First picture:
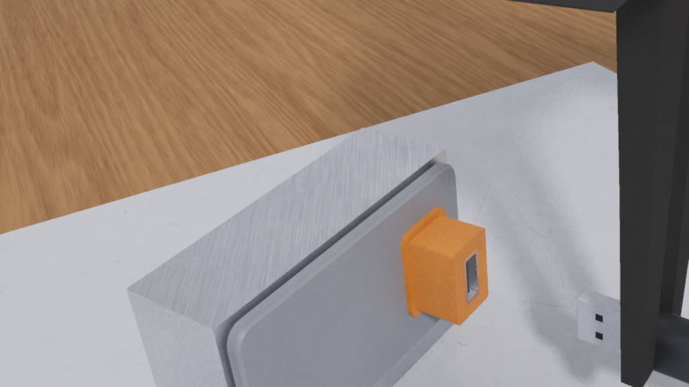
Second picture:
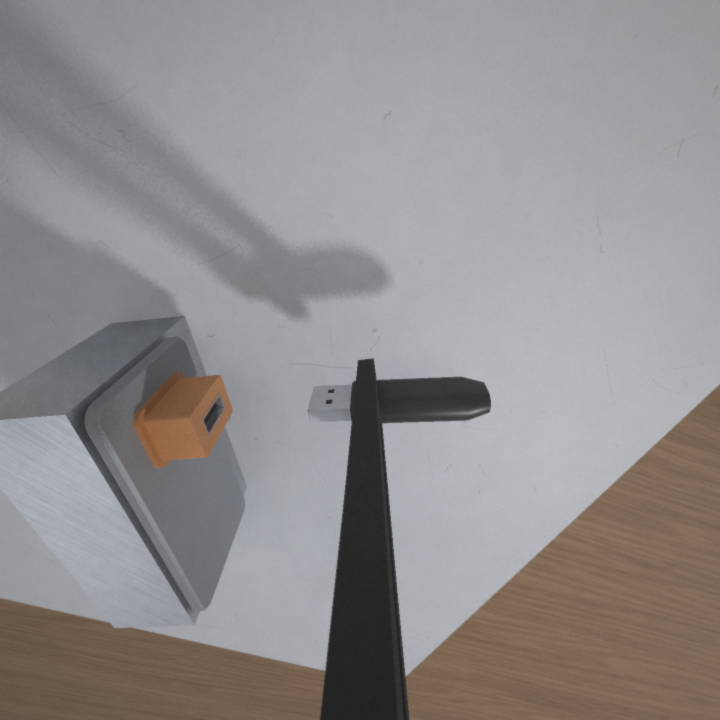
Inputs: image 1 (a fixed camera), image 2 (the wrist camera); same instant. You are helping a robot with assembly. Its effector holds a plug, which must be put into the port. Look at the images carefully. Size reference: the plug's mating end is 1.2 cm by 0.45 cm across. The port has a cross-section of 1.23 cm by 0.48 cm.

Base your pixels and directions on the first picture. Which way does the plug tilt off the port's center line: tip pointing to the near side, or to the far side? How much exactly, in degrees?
Far side, 2°

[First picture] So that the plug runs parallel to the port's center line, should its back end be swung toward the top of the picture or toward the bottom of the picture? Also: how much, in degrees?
Up, 1°

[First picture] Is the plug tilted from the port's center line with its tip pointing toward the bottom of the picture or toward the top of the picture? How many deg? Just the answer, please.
Up, 1°

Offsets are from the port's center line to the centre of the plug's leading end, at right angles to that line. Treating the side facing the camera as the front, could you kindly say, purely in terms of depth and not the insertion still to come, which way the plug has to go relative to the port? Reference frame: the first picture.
Toward the front

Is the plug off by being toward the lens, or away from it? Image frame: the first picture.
Away from the lens, 0.8 mm.
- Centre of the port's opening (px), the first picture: x=471, y=277
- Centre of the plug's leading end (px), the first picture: x=581, y=313
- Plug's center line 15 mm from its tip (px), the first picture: x=642, y=335
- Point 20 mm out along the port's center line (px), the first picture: x=543, y=301
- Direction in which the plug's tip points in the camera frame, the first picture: [-0.75, -0.24, 0.62]
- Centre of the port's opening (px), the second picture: x=214, y=413
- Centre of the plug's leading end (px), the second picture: x=311, y=403
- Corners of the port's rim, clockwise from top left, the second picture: x=219, y=395, x=223, y=408, x=208, y=433, x=203, y=420
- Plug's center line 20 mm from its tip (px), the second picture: x=380, y=400
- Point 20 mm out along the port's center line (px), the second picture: x=279, y=408
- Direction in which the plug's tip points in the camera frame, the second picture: [-1.00, 0.04, 0.07]
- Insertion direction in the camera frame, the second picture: [-0.99, 0.09, 0.07]
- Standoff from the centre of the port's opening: 29.6 mm
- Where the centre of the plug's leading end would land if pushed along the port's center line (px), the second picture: x=214, y=411
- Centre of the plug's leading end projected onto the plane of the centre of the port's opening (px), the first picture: x=473, y=277
